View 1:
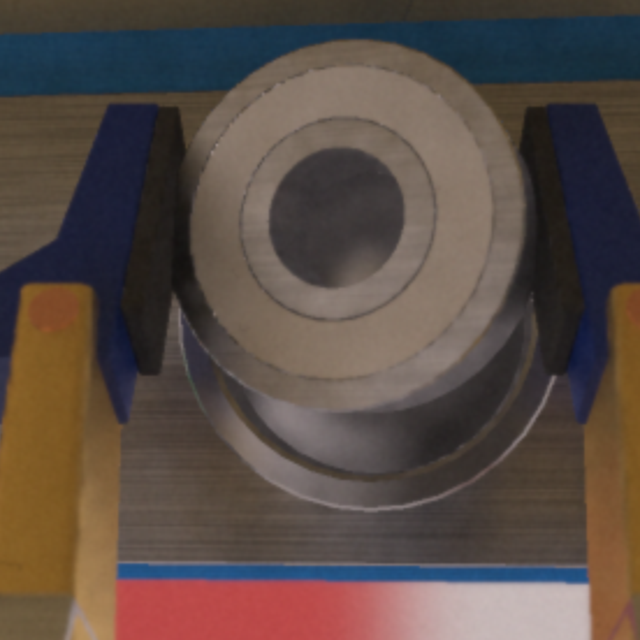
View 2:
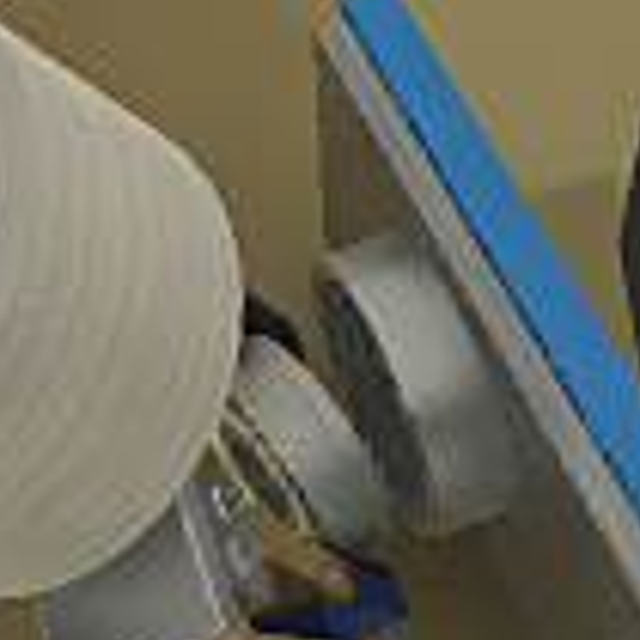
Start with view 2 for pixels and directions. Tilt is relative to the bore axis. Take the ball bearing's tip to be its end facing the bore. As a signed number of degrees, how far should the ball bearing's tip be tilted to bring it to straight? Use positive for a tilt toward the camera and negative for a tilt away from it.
+6.4°
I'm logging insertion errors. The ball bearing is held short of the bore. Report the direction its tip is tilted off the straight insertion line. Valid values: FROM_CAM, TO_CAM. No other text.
FROM_CAM
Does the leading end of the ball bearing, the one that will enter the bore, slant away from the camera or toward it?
away
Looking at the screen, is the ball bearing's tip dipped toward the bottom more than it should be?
No
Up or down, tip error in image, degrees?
Up 11.7°
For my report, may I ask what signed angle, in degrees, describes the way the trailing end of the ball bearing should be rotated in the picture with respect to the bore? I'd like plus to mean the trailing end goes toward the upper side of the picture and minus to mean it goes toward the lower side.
+11.7°
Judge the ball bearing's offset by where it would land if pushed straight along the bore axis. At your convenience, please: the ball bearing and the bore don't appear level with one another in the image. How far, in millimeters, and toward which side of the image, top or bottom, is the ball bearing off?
Toward the bottom, 2 mm
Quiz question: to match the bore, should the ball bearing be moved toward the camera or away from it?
Toward it
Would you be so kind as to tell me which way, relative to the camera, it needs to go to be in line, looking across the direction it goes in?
Toward the camera
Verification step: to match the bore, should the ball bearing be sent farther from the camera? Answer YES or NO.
NO
